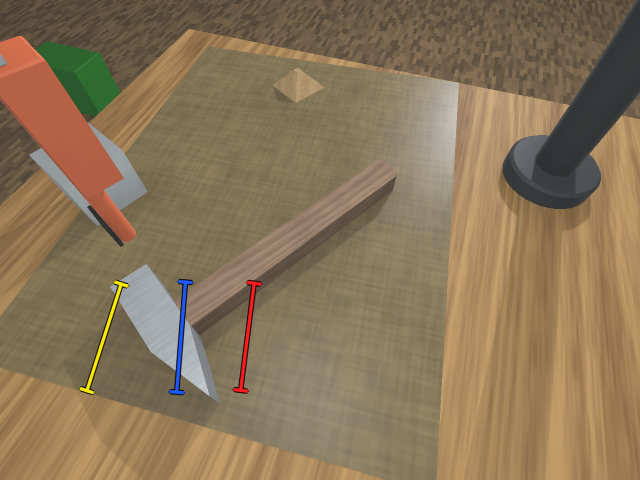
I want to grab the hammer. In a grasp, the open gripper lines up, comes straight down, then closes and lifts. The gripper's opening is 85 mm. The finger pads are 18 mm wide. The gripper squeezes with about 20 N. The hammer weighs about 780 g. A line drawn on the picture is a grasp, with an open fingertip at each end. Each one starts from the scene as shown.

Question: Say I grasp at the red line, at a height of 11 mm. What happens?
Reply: A finger hits the hammer on the way in.

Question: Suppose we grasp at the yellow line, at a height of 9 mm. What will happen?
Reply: A finger catches its edge, and pushes it aside.

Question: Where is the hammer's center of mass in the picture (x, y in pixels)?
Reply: (183, 313)
